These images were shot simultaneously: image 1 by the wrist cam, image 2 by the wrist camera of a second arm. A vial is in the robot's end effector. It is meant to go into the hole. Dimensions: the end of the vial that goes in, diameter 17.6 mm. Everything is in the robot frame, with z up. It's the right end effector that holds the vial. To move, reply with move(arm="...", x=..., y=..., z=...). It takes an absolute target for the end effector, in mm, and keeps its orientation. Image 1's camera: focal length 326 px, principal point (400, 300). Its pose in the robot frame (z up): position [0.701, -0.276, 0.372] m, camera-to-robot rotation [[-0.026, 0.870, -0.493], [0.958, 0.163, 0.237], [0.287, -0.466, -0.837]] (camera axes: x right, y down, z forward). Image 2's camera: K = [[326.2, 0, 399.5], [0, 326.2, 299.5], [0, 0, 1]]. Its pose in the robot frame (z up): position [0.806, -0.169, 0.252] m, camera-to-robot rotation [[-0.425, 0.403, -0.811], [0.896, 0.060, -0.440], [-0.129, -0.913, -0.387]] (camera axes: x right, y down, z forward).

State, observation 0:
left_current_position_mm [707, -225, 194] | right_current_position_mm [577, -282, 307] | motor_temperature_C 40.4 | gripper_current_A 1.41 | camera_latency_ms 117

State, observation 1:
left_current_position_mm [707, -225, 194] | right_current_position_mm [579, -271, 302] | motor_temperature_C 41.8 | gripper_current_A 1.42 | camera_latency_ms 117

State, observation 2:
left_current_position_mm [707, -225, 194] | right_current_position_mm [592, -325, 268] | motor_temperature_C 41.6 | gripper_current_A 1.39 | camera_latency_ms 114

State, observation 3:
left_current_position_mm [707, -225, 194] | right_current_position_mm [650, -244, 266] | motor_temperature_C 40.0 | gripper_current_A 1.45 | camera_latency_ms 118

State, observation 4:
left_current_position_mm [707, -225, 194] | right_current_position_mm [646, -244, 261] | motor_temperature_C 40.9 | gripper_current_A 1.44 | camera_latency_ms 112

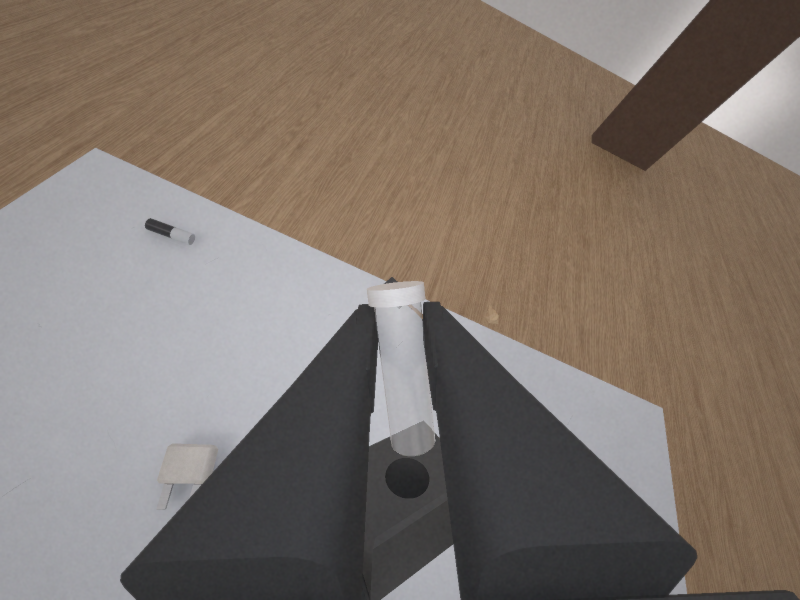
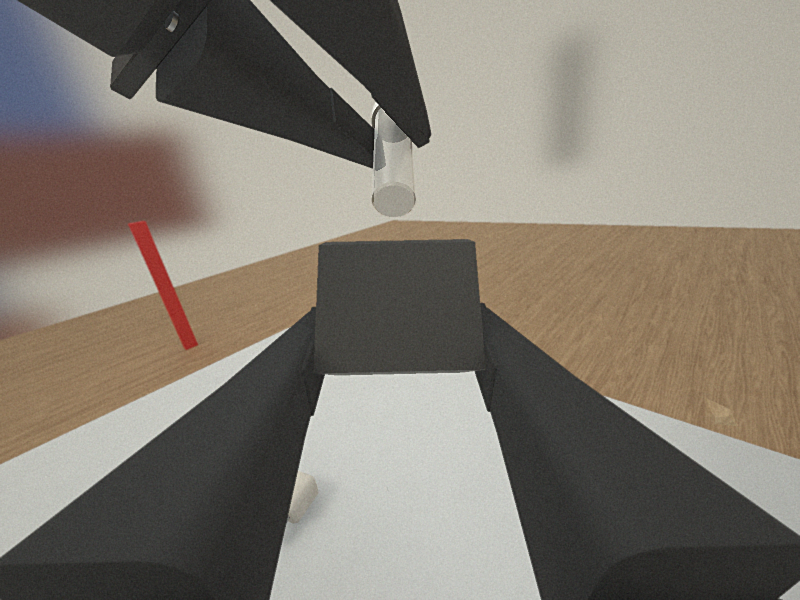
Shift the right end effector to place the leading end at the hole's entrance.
move(arm="right", x=657, y=-240, z=243)
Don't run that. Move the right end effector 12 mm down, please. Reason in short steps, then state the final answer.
Now at [646, -244, 261]
Move by [0, 0, -12]
x: 646 + 0 = 646
y: -244 + 0 = -244
z: 261 - 12 = 249
=> move(arm="right", x=646, y=-244, z=249)
